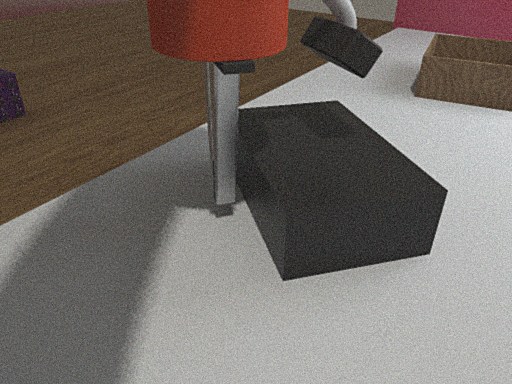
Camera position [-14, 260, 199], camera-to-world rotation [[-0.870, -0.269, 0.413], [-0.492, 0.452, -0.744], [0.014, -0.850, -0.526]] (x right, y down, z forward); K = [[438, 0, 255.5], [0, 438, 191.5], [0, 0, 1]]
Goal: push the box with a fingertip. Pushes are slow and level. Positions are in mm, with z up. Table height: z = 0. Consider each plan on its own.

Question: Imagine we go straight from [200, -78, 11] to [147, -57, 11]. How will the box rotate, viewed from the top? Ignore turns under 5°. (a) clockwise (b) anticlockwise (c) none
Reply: c

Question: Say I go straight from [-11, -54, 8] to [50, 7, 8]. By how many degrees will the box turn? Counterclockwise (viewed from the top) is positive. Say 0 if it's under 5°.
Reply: -26

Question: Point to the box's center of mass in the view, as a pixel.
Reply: [315, 173]

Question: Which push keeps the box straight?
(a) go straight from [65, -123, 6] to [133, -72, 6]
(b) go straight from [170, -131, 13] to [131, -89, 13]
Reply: (b)

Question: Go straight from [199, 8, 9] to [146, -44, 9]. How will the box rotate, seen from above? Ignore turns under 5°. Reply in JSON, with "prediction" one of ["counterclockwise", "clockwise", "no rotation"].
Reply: {"prediction": "clockwise"}

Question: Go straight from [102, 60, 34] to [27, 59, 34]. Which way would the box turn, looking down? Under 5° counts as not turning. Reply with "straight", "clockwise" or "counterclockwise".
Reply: counterclockwise
